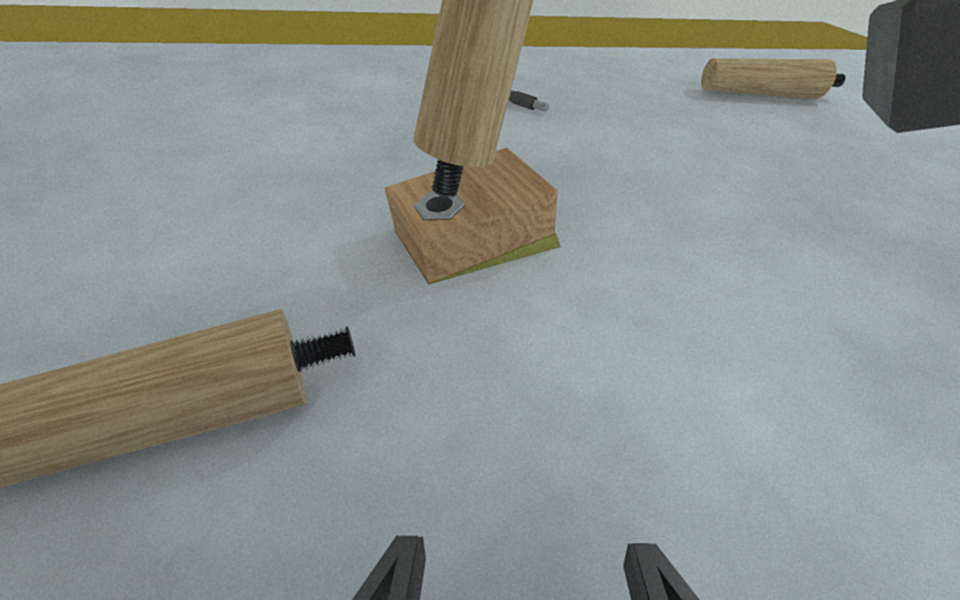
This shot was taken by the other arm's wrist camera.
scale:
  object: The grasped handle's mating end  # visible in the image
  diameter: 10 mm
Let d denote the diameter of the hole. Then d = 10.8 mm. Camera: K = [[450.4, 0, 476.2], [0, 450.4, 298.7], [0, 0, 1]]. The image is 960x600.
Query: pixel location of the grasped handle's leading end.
[444, 191]
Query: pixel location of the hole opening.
[439, 204]
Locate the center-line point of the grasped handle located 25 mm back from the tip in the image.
[459, 124]
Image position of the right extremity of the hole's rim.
[452, 202]
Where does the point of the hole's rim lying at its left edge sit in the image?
[425, 206]
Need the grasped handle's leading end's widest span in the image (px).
26
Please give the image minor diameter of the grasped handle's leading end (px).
11
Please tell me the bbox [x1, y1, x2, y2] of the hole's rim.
[425, 196, 452, 212]
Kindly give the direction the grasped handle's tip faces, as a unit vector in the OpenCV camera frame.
[-0.25, 0.76, 0.60]
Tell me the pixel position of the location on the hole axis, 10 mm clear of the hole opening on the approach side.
[435, 181]
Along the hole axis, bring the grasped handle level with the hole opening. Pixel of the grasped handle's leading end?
[446, 209]
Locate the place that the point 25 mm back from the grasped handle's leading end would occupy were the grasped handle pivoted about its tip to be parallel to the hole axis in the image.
[434, 126]
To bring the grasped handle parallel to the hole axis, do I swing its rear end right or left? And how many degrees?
20 deg left
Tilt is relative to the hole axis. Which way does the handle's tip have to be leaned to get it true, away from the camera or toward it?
Away
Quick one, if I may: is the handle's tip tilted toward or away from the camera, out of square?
Toward
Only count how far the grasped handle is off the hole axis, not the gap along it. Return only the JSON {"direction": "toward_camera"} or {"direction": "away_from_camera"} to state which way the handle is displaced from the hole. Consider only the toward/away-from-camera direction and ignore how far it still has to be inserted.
{"direction": "toward_camera"}
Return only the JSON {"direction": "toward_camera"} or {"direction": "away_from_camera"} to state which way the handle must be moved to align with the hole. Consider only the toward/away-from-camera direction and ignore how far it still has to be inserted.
{"direction": "away_from_camera"}
